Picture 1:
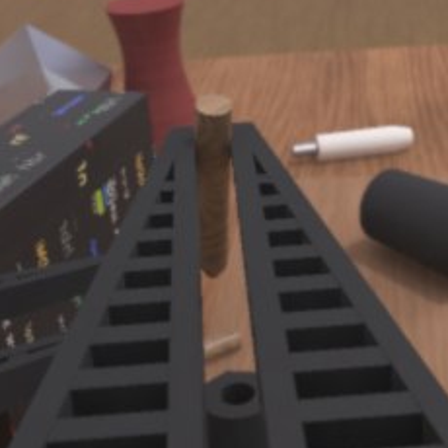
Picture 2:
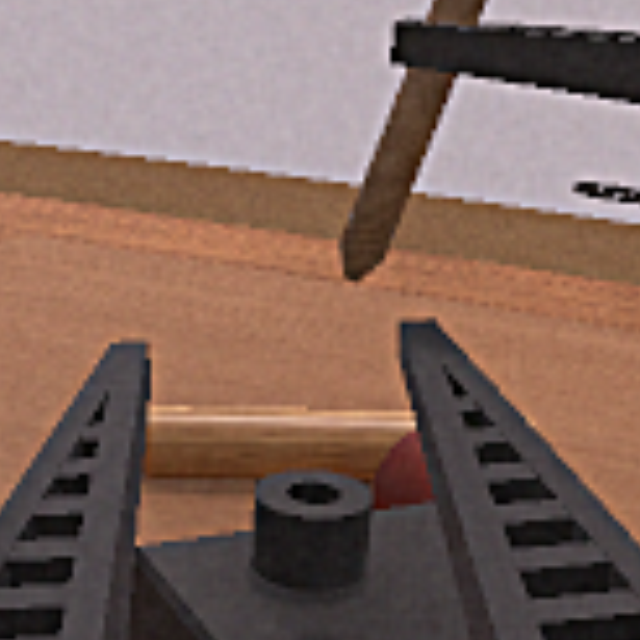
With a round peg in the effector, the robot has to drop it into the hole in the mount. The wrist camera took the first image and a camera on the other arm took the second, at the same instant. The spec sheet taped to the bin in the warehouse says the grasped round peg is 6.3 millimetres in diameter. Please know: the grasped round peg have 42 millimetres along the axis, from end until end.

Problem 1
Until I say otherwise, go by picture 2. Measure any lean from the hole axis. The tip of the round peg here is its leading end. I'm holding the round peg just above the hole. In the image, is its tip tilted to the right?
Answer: No
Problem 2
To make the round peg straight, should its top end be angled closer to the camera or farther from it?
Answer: It should be angled closer to the camera.
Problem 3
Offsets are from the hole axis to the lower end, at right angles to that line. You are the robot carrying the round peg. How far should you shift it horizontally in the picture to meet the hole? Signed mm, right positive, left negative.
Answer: -2.9 mm
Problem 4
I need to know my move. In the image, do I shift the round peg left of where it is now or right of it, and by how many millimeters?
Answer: Left of it, 2.9 mm
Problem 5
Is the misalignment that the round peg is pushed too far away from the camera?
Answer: No
